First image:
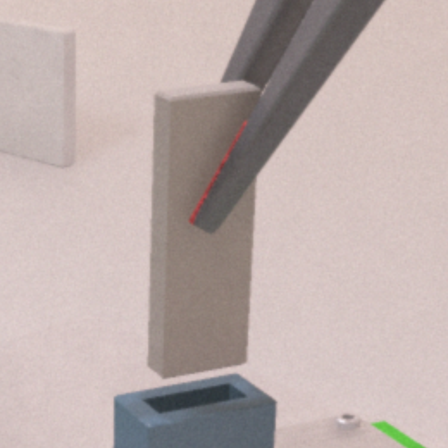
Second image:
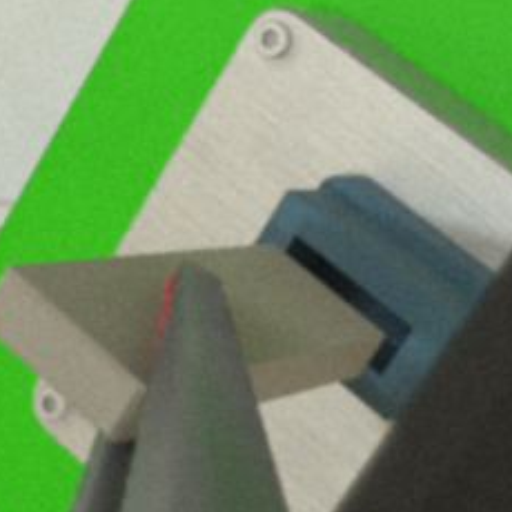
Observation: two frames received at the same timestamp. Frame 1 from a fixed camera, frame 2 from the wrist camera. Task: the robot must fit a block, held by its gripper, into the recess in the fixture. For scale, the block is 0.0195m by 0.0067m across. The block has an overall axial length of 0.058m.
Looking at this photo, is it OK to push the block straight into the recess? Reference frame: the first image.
Yes. It's lined up and straight, so push it straight in.
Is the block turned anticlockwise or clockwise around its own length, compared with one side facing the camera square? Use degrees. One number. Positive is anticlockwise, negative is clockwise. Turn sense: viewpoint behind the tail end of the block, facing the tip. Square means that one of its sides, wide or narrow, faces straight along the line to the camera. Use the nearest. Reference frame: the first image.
+29
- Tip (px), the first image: (197, 367)
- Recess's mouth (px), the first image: (195, 398)
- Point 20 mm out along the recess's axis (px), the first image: (198, 308)
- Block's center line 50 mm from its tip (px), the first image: (206, 129)
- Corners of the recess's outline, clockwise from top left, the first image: (141, 399), (229, 383), (248, 396), (159, 413)
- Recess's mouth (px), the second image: (337, 304)
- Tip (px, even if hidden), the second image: (316, 308)
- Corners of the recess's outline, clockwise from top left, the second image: (295, 233), (414, 328), (381, 376), (265, 281)
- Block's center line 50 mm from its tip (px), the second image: (102, 345)
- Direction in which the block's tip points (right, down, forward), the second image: [0.46, -0.03, 0.89]
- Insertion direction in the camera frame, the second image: [0.46, -0.03, 0.89]
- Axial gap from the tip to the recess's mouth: 6.9 mm
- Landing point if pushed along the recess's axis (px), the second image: (339, 305)
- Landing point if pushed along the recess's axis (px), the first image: (195, 397)
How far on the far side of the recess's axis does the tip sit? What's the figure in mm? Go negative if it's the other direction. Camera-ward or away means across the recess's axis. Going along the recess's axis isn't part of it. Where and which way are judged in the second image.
-0.2
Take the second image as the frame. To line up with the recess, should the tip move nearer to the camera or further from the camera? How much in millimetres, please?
Further, 0.2 mm
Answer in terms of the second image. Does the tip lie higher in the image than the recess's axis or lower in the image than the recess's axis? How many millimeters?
Lower, 0.1 mm
